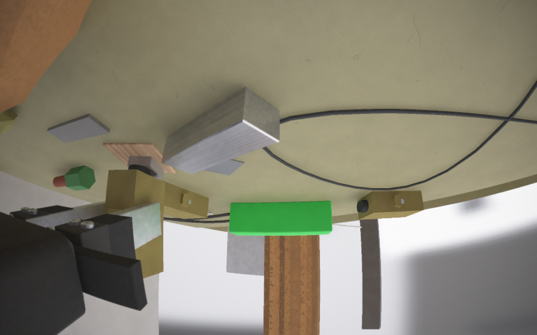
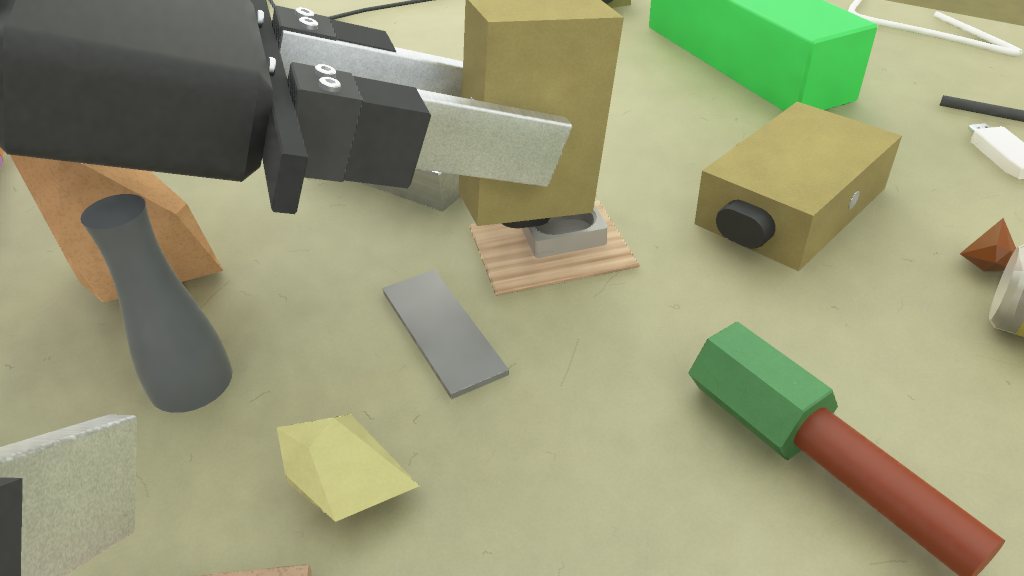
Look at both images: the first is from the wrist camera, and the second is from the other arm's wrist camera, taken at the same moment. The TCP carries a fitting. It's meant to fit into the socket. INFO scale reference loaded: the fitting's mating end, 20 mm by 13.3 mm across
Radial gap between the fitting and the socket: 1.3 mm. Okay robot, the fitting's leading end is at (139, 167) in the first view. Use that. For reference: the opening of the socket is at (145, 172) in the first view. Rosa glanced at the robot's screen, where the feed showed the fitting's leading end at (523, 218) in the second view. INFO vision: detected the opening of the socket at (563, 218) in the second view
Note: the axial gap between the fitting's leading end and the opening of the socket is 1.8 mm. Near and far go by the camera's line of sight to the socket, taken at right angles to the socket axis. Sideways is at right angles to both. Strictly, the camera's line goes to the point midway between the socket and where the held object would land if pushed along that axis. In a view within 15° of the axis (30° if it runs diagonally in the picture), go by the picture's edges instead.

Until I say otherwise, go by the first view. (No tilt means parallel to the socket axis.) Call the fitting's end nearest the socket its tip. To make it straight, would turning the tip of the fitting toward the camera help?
No
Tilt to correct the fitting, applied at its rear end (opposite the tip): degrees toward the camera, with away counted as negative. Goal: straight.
5°
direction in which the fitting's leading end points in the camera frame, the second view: [-0.07, 0.80, 0.60]
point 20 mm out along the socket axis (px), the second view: (563, 171)
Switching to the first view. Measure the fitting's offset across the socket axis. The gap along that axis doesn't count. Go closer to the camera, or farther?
Farther.
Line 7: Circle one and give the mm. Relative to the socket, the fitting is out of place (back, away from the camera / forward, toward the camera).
Forward, toward the camera, 13.7 mm
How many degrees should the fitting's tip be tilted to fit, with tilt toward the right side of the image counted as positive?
5°
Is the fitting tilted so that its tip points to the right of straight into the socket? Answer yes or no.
no
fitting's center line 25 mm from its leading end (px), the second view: (529, 155)
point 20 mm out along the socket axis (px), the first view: (141, 197)
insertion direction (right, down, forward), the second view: [0.04, 0.76, 0.65]
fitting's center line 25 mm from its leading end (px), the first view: (136, 202)
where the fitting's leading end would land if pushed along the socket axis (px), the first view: (140, 165)
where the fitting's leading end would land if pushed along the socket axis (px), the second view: (523, 222)
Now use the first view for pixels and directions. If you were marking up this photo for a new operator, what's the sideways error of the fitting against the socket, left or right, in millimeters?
Left, 5.1 mm
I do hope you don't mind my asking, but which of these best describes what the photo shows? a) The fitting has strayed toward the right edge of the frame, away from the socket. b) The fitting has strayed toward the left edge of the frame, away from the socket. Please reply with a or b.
b
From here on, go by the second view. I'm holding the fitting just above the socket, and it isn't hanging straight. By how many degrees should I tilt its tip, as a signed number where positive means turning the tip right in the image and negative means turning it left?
6°
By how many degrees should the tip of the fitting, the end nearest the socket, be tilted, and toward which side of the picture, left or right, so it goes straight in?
6° to the right
